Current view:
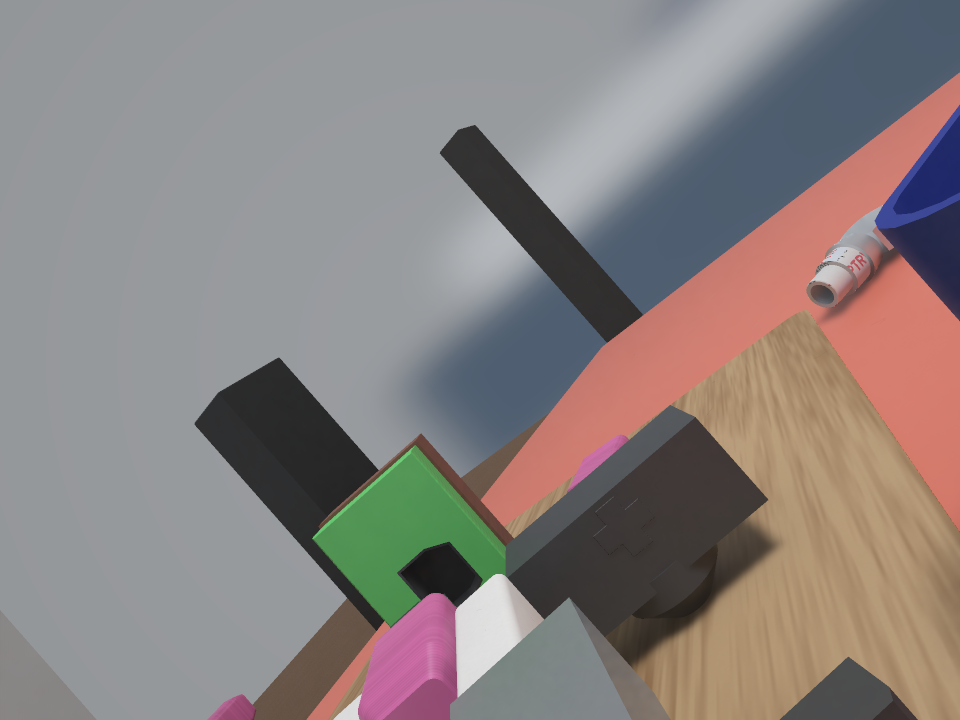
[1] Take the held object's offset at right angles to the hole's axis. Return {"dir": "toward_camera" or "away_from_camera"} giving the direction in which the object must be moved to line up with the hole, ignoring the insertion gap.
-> {"dir": "toward_camera"}
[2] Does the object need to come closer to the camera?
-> Yes.
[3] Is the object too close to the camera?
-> No.
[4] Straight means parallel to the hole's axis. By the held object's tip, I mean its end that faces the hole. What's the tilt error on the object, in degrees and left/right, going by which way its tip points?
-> 2.3° left
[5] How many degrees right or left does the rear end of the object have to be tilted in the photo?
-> 2.3° left.
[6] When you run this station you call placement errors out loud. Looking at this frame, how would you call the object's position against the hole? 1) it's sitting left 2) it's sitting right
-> 2
